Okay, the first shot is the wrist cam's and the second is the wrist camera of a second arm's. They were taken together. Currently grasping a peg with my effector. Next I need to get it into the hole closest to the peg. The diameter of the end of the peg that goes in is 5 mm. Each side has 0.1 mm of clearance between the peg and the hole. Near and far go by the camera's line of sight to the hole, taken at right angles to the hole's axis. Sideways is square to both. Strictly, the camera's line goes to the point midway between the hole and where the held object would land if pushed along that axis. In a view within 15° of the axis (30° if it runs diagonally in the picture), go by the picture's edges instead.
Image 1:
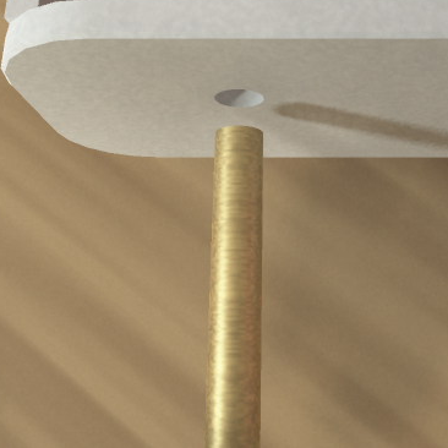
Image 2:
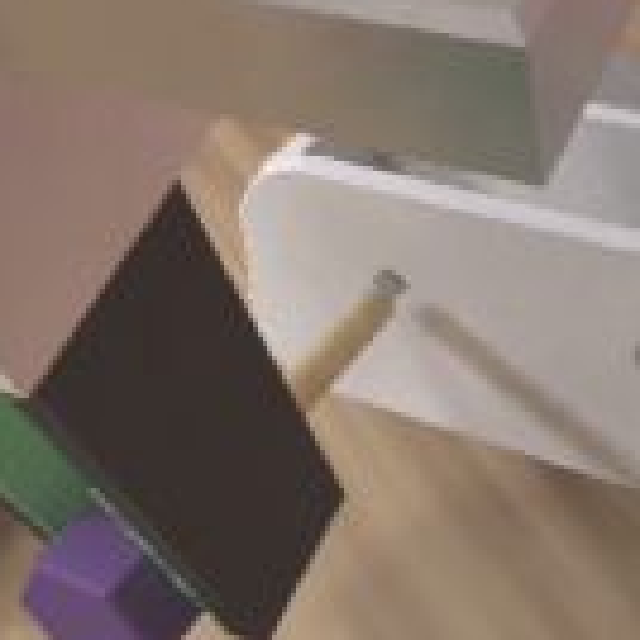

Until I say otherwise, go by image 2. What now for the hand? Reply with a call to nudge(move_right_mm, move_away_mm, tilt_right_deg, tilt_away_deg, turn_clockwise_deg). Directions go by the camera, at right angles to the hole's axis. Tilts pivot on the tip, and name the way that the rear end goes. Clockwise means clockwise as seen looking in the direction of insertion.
nudge(-0.1, 0.0, 0, 0, 0)
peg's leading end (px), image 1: x=239, y=133
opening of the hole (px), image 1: x=239, y=98
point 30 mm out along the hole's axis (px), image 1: x=231, y=405
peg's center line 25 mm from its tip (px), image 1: x=233, y=392
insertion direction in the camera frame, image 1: [0.00, -0.94, 0.35]
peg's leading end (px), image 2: x=377, y=303
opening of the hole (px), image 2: x=390, y=287
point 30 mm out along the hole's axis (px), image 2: x=266, y=425
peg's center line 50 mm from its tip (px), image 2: x=138, y=571
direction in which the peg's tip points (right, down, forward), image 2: [0.48, -0.58, 0.66]
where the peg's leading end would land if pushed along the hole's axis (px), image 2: x=391, y=287
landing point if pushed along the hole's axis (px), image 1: x=240, y=98
